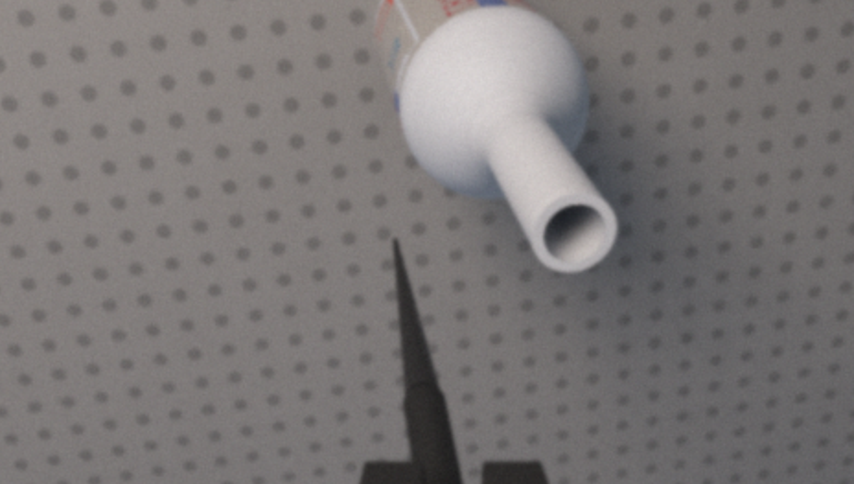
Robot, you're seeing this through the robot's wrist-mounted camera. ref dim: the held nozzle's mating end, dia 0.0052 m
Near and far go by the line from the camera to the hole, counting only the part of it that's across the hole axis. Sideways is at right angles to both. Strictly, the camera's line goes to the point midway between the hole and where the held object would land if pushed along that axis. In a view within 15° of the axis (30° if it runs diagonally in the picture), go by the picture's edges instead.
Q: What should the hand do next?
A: Swing the held nozzle's tail end 2° to the right and 2° toward the viewer, pivoting on its leading end. Move the held nozzle 29.5 mm to the right and 14.3 mm away from the viewer. Then guide it straight in.

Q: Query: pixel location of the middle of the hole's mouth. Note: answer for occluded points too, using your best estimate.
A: [574, 233]

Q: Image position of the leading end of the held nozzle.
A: [395, 240]

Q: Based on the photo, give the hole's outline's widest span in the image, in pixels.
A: 65 px

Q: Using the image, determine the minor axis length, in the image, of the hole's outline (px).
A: 55 px

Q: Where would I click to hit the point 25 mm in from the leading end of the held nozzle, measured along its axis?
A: [408, 315]

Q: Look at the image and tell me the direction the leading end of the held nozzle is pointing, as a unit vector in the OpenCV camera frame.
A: [-0.09, -0.56, 0.82]

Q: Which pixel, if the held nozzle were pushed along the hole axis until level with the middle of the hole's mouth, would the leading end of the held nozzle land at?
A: [394, 236]

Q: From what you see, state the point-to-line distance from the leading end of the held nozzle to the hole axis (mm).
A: 32.8 mm
